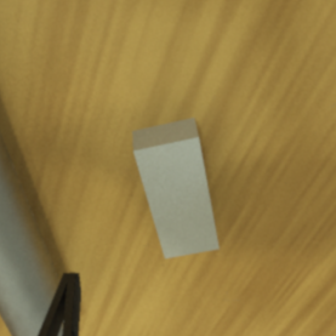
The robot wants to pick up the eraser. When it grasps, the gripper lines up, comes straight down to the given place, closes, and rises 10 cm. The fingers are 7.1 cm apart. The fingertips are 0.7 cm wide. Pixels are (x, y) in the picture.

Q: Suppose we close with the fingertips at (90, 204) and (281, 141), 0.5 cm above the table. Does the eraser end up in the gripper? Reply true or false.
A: true
